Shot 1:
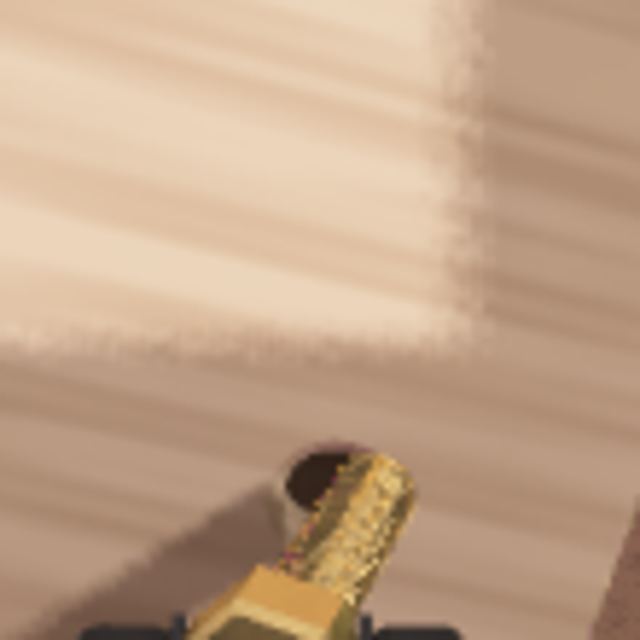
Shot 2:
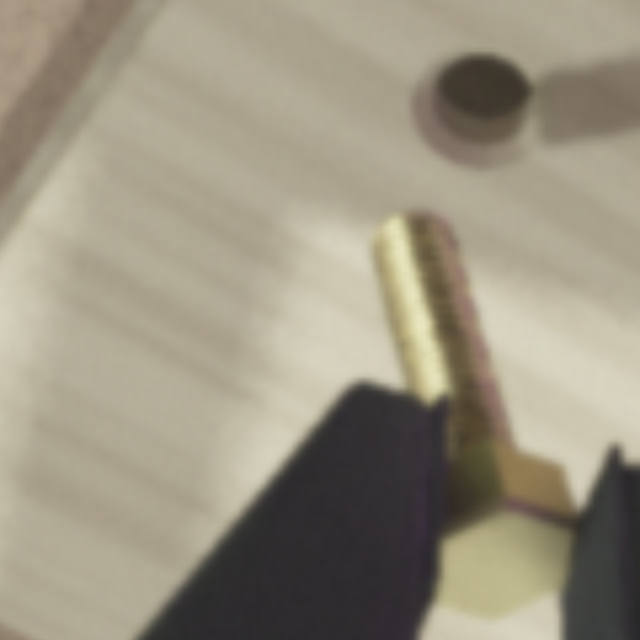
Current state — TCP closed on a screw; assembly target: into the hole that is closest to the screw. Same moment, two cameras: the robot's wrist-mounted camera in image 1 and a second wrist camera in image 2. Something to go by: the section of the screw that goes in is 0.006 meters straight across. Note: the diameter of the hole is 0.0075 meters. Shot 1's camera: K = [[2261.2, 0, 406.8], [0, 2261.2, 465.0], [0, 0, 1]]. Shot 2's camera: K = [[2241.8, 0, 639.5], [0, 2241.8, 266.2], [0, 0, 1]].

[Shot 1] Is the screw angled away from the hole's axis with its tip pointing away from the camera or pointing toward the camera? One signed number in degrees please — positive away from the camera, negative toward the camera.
5
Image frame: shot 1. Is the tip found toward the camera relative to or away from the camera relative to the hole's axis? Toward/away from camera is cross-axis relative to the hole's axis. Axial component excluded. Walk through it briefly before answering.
Shot 1: tip at [375, 492], hole at [334, 502]
Shot 2: tip at [412, 242], hole at [482, 108]
Let g be the gap along the axis, d the offset away from shot 1's camera, and s the offset to the right in shot 1
s ≈ 3.0 mm
In shot 1 it looks -0.4 mm out along the axis: 0.43 g + 0.9 d - 0.02 s = -0.4
In shot 2 it looks 9.6 mm out along the axis: 0.48 g - 0.87 d - 0.09 s = 9.6
Solving: g = 10.7 mm, d = -5.5 mm
Answer: Toward
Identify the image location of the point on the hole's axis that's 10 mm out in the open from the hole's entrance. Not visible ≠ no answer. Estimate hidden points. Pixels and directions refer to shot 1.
[340, 564]
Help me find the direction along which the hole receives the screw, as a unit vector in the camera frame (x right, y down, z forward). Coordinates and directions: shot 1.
[-0.07, -0.42, 0.91]
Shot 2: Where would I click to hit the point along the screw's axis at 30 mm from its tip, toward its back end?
[500, 567]
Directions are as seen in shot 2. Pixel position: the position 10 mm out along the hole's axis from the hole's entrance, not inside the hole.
[473, 179]
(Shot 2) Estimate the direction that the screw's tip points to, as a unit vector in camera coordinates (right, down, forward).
[-0.24, -0.64, 0.73]
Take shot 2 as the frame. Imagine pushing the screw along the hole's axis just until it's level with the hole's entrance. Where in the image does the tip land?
[424, 165]
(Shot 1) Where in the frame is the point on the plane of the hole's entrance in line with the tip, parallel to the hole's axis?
[367, 430]
